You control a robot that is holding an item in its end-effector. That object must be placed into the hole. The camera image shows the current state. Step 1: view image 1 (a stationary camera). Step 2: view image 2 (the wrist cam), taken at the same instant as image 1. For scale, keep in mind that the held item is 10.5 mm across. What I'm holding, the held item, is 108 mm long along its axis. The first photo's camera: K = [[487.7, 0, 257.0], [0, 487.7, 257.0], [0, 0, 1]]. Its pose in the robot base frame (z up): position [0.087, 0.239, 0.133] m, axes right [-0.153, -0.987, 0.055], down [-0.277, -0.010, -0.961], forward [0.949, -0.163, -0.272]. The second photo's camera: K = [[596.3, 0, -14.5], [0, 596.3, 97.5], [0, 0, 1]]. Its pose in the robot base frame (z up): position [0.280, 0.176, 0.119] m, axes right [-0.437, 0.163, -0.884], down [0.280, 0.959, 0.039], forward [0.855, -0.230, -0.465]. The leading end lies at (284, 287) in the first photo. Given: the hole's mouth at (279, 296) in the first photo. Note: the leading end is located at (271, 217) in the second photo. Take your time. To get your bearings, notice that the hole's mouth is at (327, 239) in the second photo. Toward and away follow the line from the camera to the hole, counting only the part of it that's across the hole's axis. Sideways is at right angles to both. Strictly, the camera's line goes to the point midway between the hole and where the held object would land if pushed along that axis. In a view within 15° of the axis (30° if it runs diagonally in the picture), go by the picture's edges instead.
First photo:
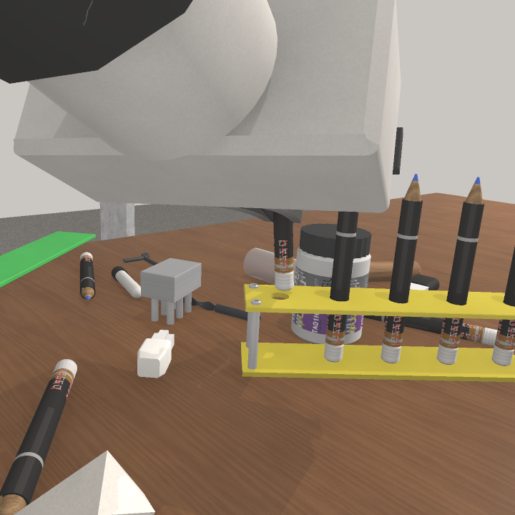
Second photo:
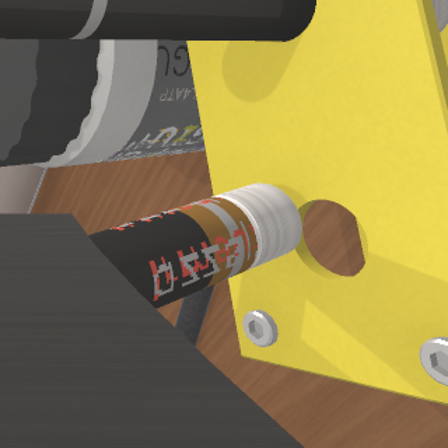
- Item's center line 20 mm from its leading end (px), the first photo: (283, 254)
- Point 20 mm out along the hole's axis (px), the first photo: (281, 261)
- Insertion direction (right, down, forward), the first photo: [-0.05, 0.96, 0.27]
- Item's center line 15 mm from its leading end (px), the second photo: (201, 242)
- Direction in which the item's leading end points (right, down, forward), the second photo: [0.86, -0.12, 0.50]
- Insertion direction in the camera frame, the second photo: [0.88, -0.04, 0.47]
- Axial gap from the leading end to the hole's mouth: 2.7 mm
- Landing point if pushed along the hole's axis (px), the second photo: (283, 214)
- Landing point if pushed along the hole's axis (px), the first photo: (284, 292)
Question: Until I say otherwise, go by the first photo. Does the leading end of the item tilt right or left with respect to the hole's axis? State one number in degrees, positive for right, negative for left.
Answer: 5
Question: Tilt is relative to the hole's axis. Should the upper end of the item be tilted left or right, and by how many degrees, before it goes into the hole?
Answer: Right, 5 degrees
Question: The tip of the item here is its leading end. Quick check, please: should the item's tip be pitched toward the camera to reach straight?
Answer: Yes
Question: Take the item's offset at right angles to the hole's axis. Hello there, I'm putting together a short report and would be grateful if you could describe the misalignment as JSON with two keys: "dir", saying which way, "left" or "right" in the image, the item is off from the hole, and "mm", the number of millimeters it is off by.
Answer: {"dir": "right", "mm": 2.6}
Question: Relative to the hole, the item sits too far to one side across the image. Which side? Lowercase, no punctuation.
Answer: right
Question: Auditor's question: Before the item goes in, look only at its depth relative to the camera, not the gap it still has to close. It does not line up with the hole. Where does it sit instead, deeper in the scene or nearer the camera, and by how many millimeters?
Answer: Deeper in the scene, 6.5 mm
